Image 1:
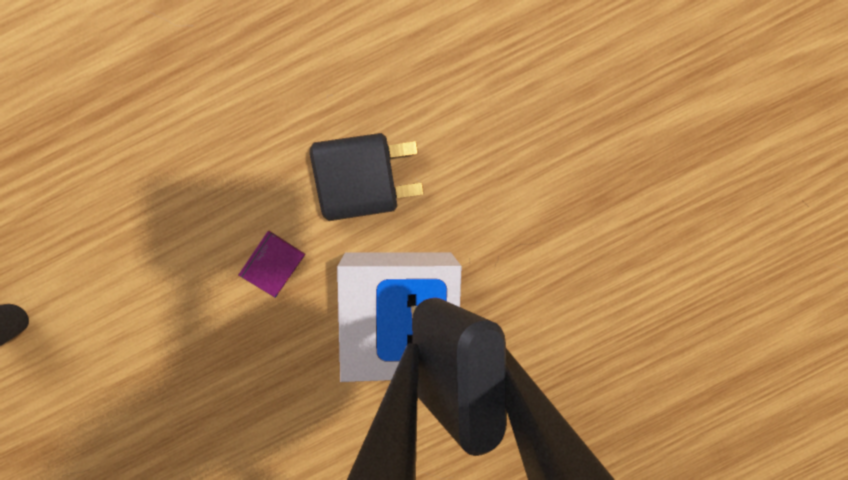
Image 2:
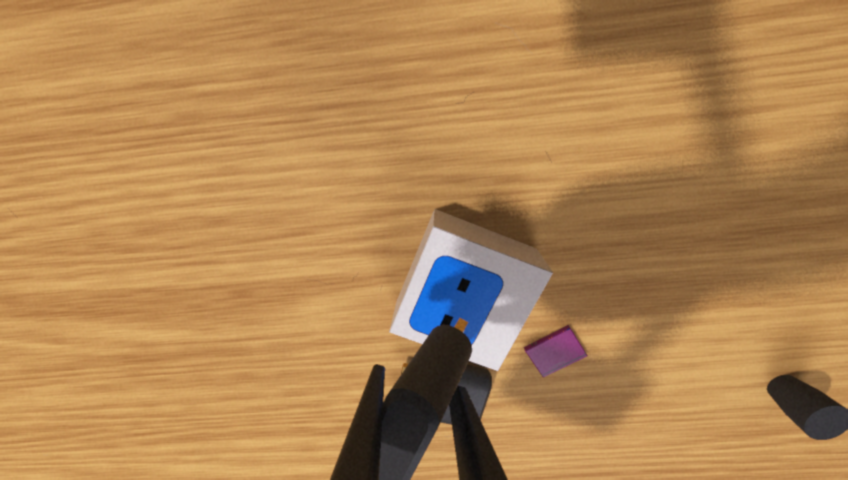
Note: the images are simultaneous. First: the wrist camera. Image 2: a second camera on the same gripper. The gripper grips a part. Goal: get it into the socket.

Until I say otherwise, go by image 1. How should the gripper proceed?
Swing the part's back end 19 degrees left and 5 degrees away from the camera, pivoting on its leading end. Shift the part 1 mm left and 4 mm away from the camera. Then push it straight in.
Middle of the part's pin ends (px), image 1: (416, 337)
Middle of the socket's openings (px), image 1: (411, 320)
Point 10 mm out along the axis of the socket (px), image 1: (412, 329)
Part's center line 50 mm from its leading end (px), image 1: (477, 384)
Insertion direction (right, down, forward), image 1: [-0.09, -0.18, 0.98]
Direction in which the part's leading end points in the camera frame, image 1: [-0.40, -0.05, 0.91]
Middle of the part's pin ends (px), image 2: (452, 343)
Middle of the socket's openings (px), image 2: (455, 303)
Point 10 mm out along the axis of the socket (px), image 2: (455, 313)
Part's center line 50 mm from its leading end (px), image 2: (402, 431)
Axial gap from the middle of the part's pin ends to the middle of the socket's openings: 28 mm
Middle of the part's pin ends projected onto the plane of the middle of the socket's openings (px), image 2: (450, 310)
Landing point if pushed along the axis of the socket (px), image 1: (412, 312)
